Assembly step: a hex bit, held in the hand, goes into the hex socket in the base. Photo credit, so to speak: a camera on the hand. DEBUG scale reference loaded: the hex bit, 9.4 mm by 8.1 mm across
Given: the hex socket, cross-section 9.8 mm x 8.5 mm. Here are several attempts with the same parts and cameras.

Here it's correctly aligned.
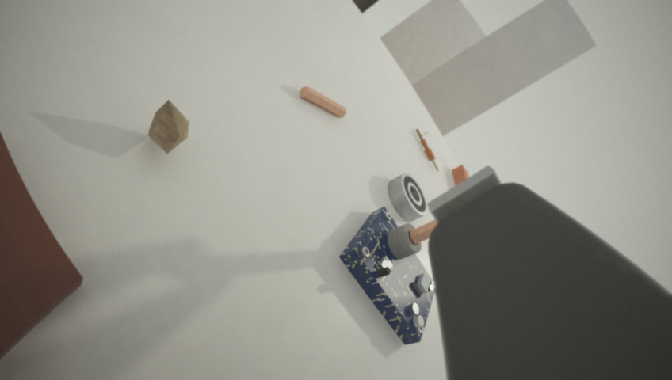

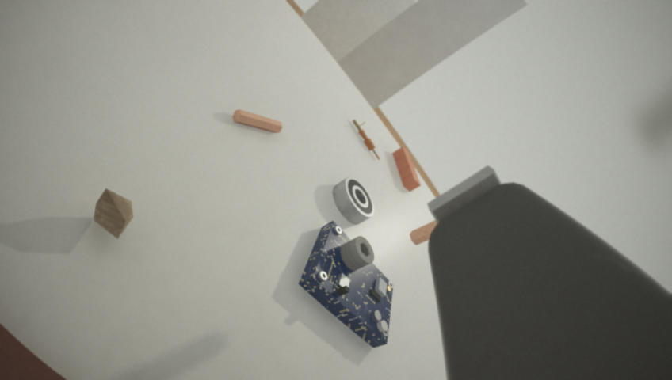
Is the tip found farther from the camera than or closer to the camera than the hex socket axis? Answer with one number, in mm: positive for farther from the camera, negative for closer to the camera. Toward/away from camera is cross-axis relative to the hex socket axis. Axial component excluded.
5
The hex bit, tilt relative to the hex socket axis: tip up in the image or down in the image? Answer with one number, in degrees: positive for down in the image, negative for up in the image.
-3
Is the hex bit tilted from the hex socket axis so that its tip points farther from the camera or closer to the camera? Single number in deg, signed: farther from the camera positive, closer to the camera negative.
4

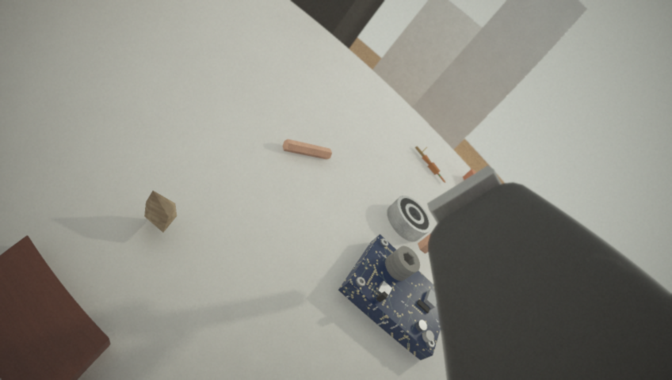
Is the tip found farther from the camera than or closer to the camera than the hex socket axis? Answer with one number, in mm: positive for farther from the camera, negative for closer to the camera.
1
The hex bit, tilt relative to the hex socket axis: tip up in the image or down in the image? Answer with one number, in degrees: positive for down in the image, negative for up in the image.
0
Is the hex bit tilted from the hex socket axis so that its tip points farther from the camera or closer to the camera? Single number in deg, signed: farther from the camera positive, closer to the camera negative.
0

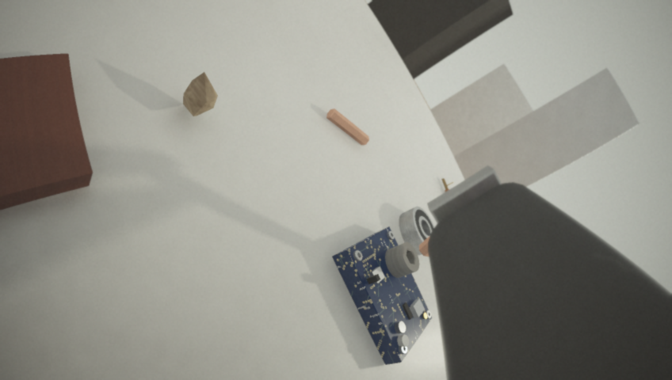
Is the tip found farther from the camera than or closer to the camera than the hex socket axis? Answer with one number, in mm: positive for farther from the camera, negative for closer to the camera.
4
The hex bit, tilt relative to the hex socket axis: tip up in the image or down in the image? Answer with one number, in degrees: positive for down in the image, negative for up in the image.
17
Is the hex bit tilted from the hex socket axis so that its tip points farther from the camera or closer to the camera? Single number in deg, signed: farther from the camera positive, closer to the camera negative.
4

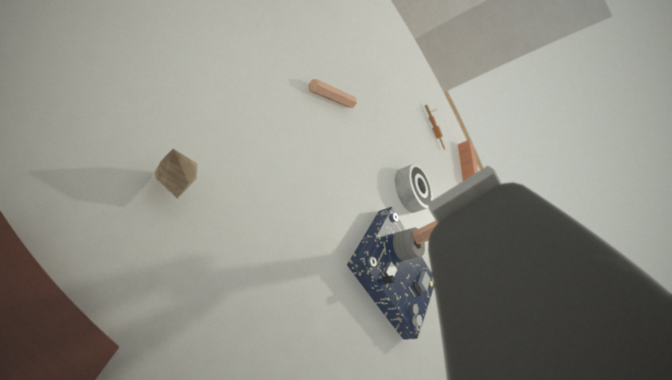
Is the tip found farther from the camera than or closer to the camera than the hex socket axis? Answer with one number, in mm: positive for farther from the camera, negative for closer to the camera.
-2
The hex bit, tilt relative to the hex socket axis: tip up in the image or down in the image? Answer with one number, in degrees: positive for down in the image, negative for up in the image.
9
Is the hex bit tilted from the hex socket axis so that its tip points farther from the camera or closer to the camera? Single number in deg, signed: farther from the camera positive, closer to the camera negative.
6

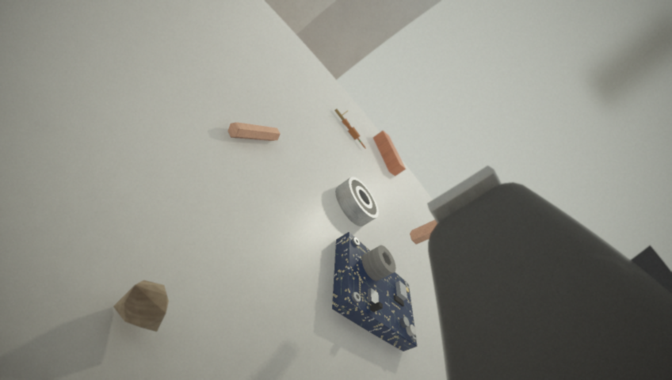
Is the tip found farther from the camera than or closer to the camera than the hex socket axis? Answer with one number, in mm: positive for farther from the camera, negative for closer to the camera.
4
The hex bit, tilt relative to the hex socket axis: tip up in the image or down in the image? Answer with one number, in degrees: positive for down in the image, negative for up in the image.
-6
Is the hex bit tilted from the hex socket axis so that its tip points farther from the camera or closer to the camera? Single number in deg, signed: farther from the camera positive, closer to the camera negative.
8

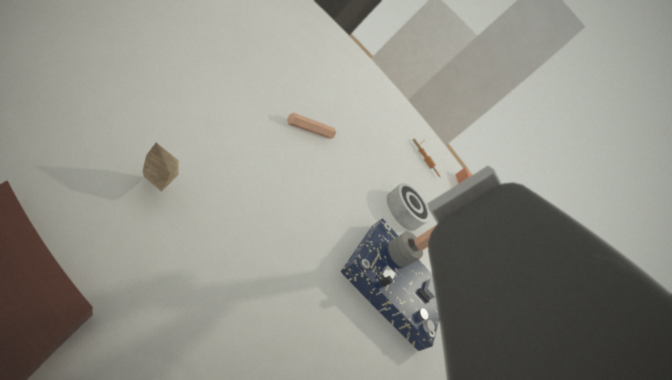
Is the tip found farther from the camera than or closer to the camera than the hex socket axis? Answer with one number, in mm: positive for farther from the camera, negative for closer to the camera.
0
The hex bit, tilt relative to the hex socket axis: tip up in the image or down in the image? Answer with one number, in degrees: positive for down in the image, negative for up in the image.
0
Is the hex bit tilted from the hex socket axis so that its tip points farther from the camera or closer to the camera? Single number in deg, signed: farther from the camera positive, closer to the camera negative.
0

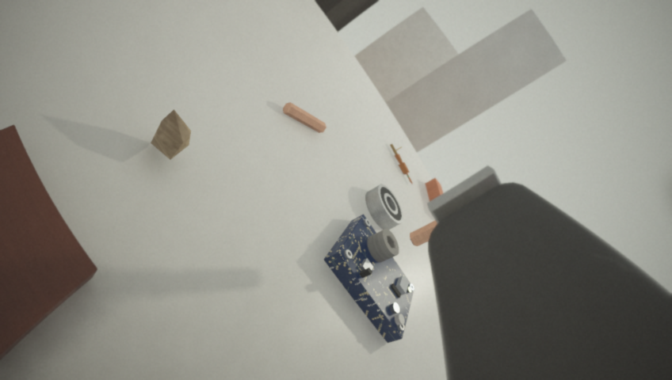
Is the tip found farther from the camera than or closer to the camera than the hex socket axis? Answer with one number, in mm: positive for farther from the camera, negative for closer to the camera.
-11
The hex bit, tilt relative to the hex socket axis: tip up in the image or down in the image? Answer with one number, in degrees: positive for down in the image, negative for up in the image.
0
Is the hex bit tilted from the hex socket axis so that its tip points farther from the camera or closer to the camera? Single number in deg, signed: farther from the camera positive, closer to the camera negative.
0
